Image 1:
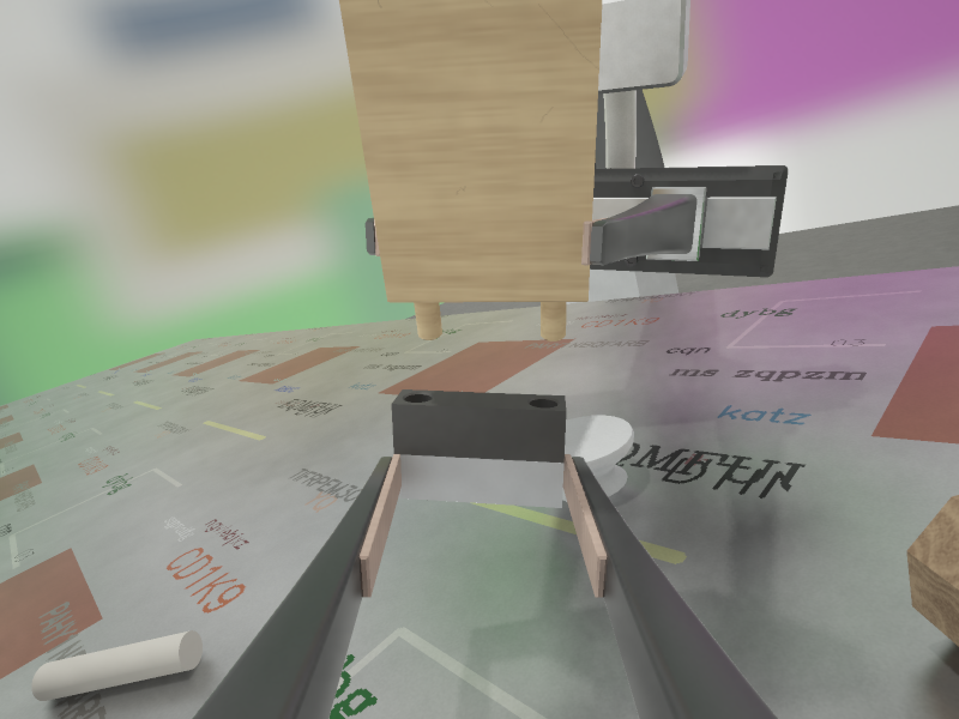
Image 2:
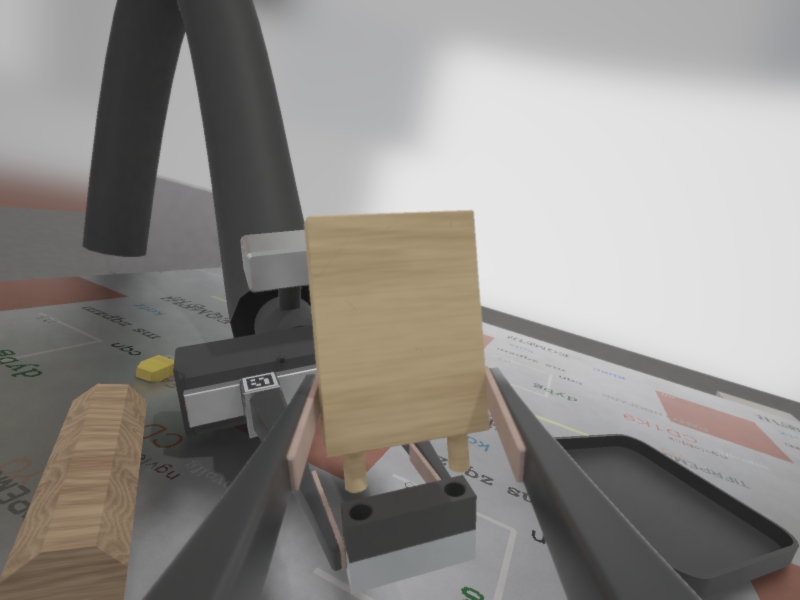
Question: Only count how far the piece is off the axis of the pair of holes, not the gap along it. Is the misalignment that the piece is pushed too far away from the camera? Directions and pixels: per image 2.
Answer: No
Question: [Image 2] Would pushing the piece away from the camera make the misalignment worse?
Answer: No
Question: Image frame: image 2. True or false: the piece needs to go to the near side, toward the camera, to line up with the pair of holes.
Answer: False
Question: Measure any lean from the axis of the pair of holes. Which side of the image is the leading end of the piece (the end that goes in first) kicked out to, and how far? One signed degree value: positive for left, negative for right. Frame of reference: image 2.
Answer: -3°
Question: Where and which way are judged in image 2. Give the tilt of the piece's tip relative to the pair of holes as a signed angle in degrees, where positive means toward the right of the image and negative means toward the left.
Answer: +3°
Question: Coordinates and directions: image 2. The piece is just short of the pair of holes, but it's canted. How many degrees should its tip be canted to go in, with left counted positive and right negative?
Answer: +3°
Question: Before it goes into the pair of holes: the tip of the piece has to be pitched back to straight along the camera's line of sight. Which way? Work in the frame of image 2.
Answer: Away from the lens
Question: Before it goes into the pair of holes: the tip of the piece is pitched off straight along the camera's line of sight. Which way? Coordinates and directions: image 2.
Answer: Toward the lens
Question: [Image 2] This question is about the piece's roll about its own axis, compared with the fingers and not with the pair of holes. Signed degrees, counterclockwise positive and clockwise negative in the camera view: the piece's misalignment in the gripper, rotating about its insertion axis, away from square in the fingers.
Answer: 15°
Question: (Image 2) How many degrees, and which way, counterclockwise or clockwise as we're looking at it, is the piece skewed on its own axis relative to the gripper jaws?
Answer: 15 degrees counterclockwise
